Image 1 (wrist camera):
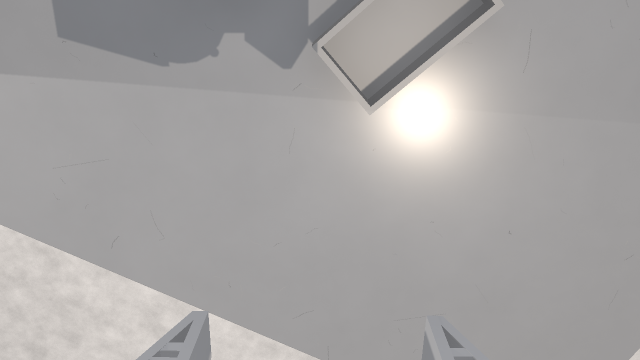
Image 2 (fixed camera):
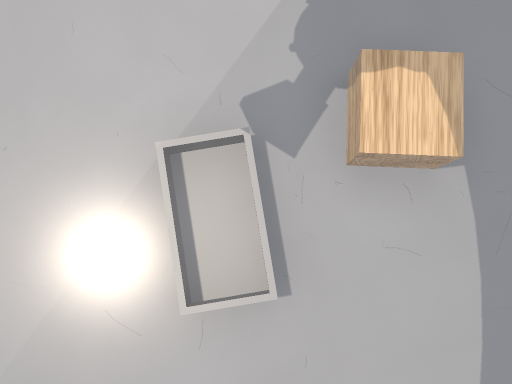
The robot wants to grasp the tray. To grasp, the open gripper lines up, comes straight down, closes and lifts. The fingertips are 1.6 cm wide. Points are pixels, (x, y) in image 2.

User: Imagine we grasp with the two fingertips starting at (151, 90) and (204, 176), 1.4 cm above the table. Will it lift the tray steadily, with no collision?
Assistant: Yes
